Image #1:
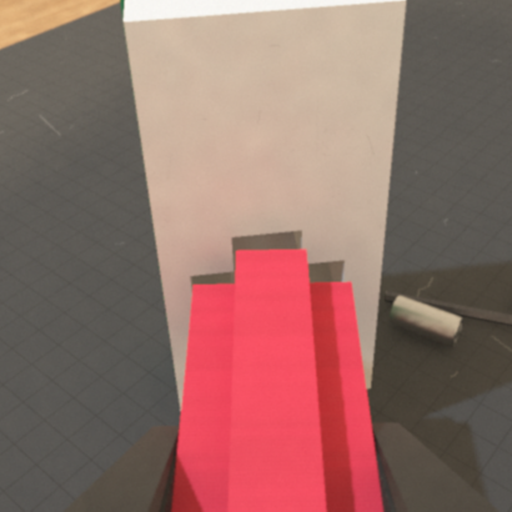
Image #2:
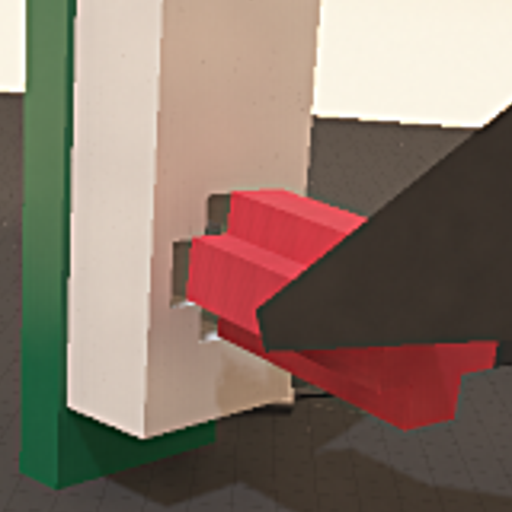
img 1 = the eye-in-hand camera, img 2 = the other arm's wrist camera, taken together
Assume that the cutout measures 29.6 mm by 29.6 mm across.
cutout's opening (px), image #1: [268, 293]
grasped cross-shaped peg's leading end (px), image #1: [272, 306]
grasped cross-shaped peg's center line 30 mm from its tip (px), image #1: [275, 449]
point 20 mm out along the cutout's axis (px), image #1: [284, 371]
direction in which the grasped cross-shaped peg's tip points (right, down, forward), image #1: [0.00, -0.64, 0.77]
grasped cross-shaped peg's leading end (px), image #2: [248, 262]
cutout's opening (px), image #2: [226, 266]
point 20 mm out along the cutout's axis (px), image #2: [302, 287]
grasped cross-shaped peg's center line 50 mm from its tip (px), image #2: [437, 342]
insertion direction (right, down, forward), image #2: [-0.75, -0.24, 0.61]
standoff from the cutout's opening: 5.9 mm
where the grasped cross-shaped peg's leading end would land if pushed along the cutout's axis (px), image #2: [227, 256]
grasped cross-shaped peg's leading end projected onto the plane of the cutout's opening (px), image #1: [268, 285]
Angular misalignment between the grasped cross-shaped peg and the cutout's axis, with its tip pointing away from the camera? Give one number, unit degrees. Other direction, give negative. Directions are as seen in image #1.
-2.7
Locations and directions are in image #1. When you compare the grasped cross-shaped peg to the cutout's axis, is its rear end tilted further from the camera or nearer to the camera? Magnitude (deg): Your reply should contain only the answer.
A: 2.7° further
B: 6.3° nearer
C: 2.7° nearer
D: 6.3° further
A
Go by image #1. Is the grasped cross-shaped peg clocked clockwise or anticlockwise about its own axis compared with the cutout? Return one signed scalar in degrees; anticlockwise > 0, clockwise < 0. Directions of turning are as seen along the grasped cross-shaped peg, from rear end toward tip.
0.0
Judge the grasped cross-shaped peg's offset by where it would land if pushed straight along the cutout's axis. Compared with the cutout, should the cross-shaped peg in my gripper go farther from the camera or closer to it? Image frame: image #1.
It should go farther from the camera.
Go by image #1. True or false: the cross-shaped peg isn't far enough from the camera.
True
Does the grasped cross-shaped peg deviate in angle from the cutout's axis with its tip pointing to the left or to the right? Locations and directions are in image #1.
right
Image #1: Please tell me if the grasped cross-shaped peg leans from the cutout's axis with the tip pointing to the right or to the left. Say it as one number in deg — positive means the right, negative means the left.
+7.4
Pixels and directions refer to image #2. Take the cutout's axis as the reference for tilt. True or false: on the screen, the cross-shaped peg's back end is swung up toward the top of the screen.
False
